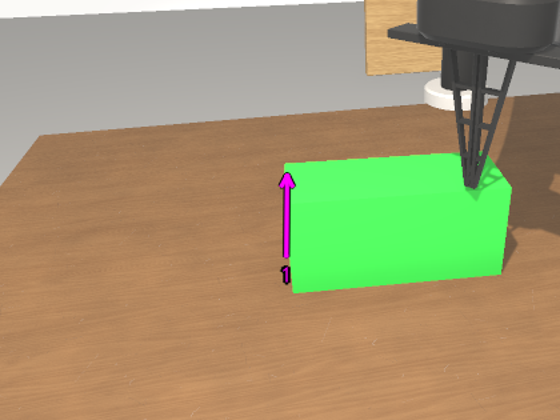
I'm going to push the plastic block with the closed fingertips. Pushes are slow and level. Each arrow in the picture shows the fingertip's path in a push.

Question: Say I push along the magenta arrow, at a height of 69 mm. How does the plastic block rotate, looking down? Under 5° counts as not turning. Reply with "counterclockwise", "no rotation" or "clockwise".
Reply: clockwise
